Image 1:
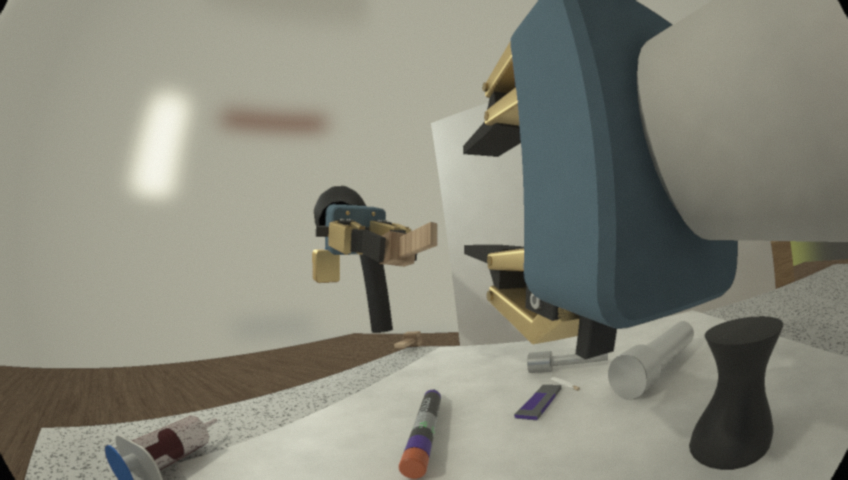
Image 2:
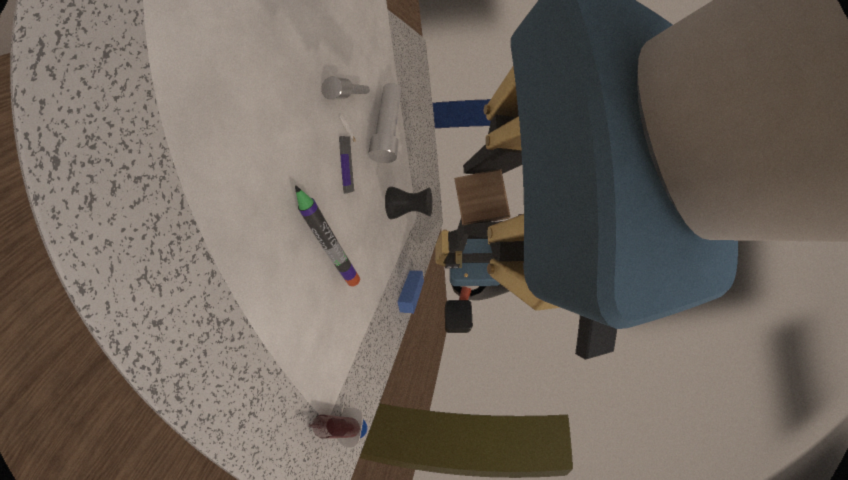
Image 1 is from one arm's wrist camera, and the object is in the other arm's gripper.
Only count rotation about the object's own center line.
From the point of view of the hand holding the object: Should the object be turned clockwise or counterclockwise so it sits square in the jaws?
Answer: clockwise
